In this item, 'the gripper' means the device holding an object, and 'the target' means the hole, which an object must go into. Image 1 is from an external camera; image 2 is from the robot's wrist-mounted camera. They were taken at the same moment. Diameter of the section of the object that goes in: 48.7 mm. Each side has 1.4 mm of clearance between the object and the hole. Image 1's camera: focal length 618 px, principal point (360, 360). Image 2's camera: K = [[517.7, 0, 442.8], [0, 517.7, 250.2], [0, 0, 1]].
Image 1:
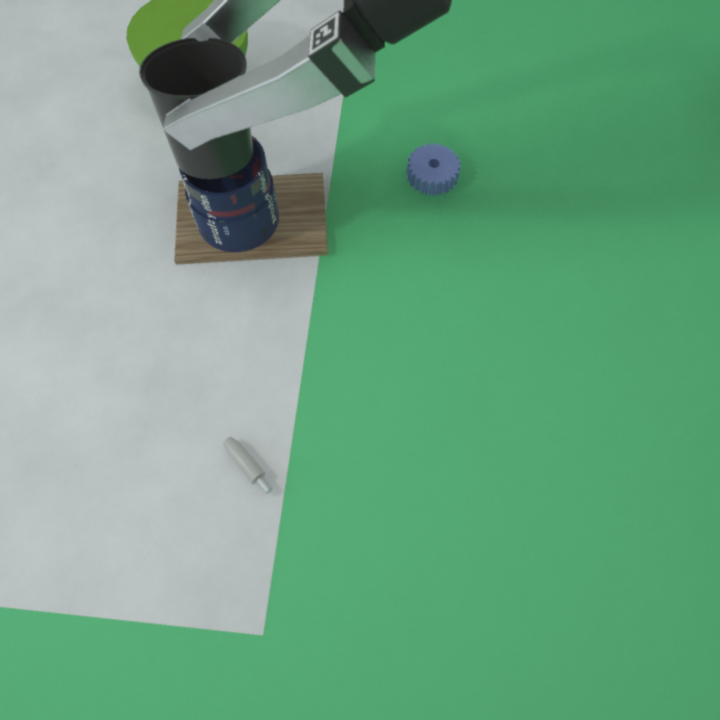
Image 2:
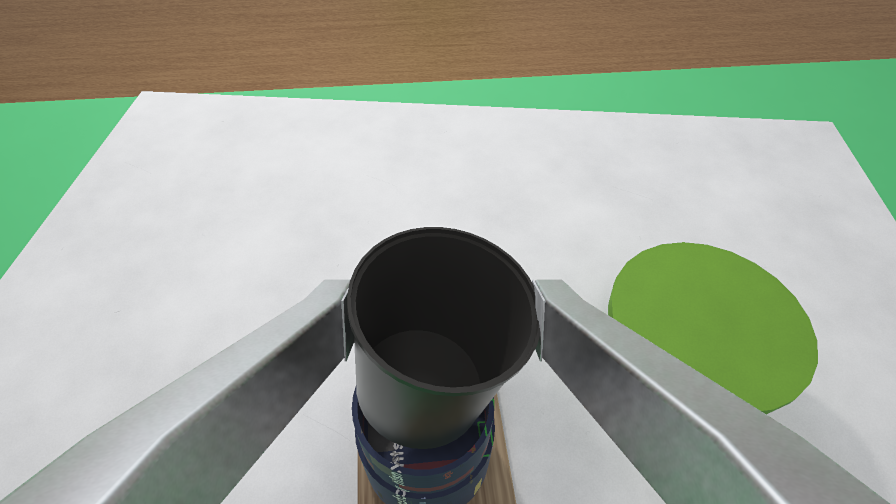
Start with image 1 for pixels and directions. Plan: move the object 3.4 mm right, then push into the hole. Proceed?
No. Swing the object's top 2° left and 10° toward the camera, pivoting on its leading end. Then make that move, and guide it straight in.
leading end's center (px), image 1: (214, 153)
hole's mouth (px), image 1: (222, 160)
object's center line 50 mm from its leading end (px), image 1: (196, 78)
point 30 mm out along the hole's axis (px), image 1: (212, 125)
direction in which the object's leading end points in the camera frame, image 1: [0.01, 0.56, 0.83]
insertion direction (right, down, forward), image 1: [-0.01, 0.41, 0.91]
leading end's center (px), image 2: (420, 384)
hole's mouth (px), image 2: (423, 401)
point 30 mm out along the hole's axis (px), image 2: (420, 366)
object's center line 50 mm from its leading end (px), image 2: (442, 314)
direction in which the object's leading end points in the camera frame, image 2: [-0.17, 0.63, 0.76]
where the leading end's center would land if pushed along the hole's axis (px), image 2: (421, 393)
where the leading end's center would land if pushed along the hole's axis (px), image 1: (216, 161)

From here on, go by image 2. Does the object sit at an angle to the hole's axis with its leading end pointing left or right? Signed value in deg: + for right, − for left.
-10
